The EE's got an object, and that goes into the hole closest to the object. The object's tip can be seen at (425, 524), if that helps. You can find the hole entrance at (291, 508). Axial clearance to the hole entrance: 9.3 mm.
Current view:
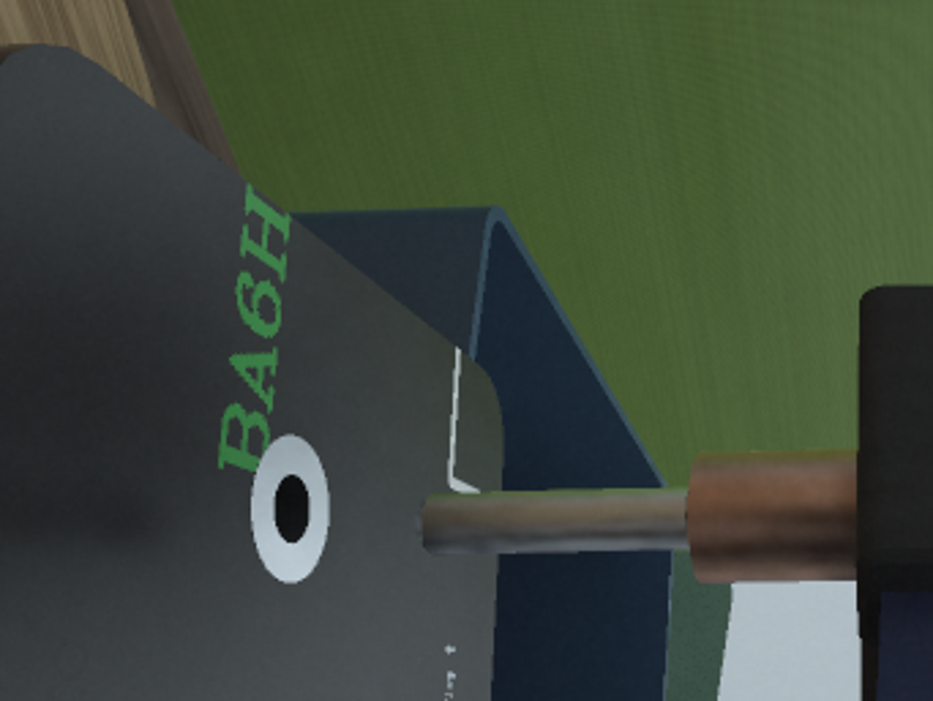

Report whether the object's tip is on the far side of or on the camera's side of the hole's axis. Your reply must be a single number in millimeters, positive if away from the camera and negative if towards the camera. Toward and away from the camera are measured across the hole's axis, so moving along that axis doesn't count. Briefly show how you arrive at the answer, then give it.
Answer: Tip at (425, 524), hole at (291, 508)
Gap along the axis ≈ 9.3 mm
Pushed straight in, it lands at (284, 527)
Its miss has a component of 6.9 px towards the camera
Scale that way ≈ 8.1 px/mm
Offset = 6.9 / 8.1 = 0.9 mm
Final answer: -0.9
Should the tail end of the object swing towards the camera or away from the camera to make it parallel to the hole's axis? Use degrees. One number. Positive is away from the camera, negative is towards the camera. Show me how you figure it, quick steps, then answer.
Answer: Tip at (425, 524)
20 mm back along its center line: (731, 516)
If it were straight, that would be at (732, 516)
The difference has a component of 0.3 px towards the camera
At about 2.46 px/mm, that's 0.3 / 2.46 = 0.1 mm
Its tail end leans asin(0.1 / 20) = 0° that way
Final answer: 0
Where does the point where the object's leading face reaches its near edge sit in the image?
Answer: (415, 524)
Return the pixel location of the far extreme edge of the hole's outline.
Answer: (309, 508)
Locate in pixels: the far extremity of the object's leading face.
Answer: (434, 523)
